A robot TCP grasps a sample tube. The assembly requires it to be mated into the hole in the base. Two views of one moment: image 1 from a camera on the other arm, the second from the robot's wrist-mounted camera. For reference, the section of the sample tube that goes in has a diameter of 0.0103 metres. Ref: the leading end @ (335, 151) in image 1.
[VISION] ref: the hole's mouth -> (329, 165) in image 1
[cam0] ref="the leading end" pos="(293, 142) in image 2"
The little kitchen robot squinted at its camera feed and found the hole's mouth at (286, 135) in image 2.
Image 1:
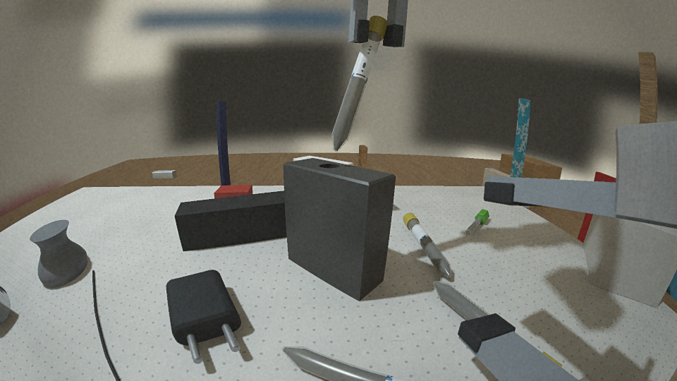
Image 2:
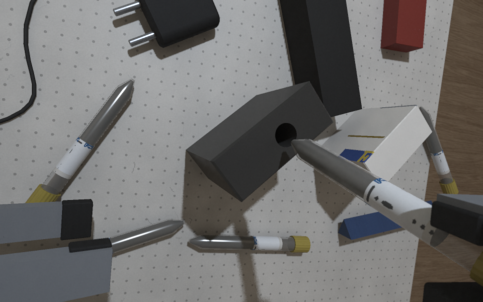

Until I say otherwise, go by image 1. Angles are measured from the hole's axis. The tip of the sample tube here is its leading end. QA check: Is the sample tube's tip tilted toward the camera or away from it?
The tip is tilted 13° toward the camera.

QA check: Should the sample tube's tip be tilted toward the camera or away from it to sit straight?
The tip should be tilted 13° away from the camera.

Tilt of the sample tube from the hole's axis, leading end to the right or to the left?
Left

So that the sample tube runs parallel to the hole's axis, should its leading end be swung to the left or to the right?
Right

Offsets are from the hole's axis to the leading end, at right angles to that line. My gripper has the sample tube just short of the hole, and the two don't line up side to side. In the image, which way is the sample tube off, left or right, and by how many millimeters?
Right, 3.3 mm

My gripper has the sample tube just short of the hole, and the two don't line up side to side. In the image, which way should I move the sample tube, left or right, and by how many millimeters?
Left, 3.3 mm
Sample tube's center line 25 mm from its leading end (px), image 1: (347, 112)
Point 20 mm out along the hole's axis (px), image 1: (329, 132)
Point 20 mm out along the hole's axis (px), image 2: (307, 136)
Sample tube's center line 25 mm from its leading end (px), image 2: (329, 164)
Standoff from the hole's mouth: 8.8 mm
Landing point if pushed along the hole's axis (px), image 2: (284, 141)
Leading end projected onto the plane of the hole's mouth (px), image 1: (334, 166)
